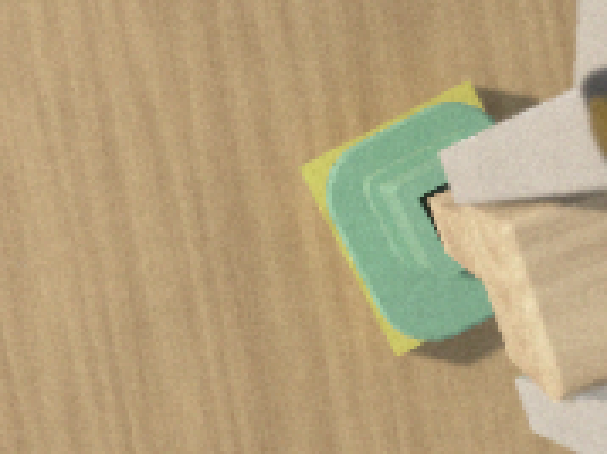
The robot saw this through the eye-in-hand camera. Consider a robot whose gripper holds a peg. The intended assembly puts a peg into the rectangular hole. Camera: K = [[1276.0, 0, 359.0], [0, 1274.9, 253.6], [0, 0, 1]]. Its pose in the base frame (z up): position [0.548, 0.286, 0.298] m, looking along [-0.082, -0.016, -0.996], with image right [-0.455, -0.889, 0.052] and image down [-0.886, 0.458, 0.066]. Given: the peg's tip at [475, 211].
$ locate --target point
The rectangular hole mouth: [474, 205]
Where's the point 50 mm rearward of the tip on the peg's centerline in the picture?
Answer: [547, 244]
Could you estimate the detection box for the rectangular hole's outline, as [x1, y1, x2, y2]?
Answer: [417, 154, 530, 256]
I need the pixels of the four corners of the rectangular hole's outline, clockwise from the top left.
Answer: [417, 197], [500, 154], [530, 214], [447, 256]
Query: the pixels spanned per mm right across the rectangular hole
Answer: 6.1
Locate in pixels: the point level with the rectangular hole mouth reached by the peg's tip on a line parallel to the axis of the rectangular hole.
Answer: [468, 209]
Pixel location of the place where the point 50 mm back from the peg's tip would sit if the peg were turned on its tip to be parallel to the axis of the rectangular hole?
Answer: [537, 225]
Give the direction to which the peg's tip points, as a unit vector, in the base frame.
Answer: [0.05, 0.00, -1.00]
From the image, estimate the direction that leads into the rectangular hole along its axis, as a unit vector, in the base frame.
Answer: [0.00, 0.00, -1.00]
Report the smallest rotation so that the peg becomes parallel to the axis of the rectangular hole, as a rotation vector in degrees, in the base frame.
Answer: [0, 3, 0]
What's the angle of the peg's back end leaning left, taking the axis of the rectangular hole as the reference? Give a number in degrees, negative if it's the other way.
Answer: -1.4
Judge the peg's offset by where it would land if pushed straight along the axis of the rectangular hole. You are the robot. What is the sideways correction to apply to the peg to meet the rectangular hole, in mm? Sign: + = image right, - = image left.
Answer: +0.9 mm
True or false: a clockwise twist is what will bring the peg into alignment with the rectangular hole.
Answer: False
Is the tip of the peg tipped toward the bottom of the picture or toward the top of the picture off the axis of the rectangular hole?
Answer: up
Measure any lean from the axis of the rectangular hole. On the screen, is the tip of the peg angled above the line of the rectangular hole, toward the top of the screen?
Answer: Yes
